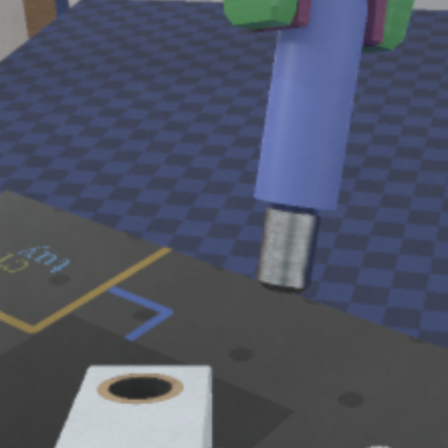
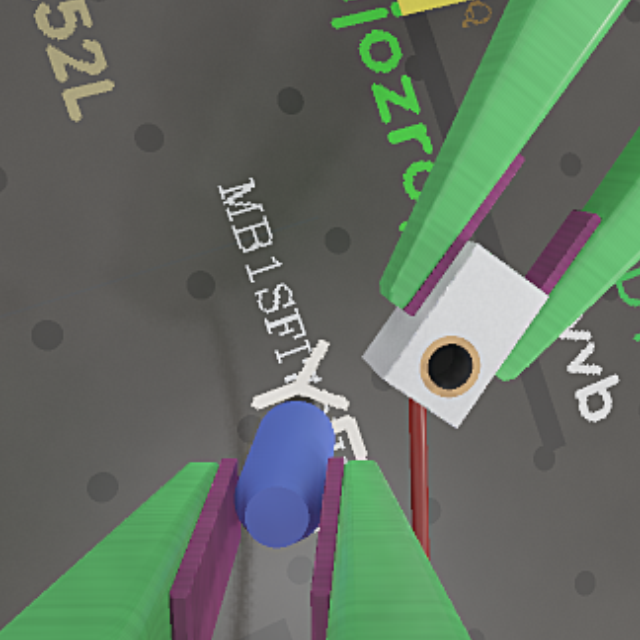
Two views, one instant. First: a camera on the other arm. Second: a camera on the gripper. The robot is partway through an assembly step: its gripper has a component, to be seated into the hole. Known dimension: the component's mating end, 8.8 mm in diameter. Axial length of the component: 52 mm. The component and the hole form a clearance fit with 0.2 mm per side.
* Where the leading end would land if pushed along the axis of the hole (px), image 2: (295, 407)
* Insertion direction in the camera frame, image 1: [0.00, 0.96, 0.28]
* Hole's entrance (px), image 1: (140, 388)
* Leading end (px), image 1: (281, 289)
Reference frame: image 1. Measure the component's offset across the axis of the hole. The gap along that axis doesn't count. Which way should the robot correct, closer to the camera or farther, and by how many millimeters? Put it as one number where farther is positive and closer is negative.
-22.3 mm
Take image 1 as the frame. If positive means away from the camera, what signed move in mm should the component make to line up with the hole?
-22.3 mm
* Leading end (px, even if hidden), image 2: (301, 417)
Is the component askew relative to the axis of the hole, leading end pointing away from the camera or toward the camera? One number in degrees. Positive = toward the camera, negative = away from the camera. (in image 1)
6.5
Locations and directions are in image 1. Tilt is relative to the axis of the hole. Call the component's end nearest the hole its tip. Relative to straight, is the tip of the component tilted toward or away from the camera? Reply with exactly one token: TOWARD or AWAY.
TOWARD
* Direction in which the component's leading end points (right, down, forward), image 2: [-0.04, -0.17, 0.99]
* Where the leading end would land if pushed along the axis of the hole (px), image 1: (281, 337)
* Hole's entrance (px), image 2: (450, 366)
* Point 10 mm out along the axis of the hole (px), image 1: (138, 320)
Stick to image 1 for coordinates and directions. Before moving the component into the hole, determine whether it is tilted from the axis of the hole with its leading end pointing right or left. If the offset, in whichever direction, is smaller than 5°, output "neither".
Left
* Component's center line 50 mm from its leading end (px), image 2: (278, 512)
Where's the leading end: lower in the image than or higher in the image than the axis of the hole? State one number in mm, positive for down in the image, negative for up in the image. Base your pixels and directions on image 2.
6.4
